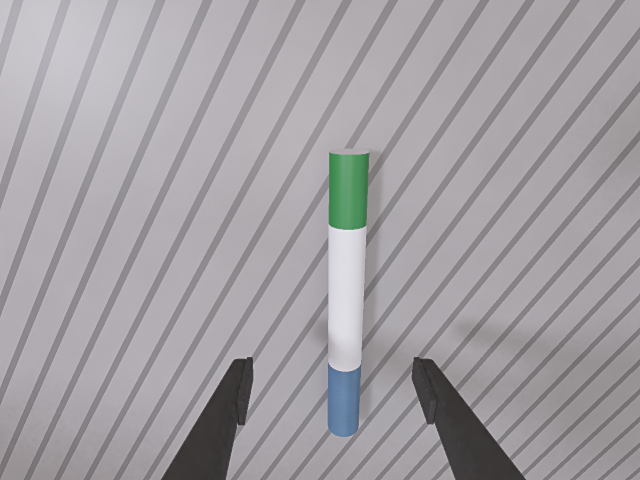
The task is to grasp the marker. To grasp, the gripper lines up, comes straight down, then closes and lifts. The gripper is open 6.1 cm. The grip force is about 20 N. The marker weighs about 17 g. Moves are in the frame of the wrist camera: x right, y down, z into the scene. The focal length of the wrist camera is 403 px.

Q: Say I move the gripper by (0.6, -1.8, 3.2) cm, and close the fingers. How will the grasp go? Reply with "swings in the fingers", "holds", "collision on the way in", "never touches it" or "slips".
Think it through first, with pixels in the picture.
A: Open fingertips: (278, 305) and (409, 305)
Their height above the table: 0.6 cm
Way in: clear.
The fingers overlap it by 1.0 cm from their tips.
Width at the pads: 1.5 cm
Once gripped, the pads press on it head-on.
Weight: about 17 g
Center of mass: (345, 307), 0.0 cm horizontally from the middle of where it's gripped
The pads can hold that.
Answer: holds
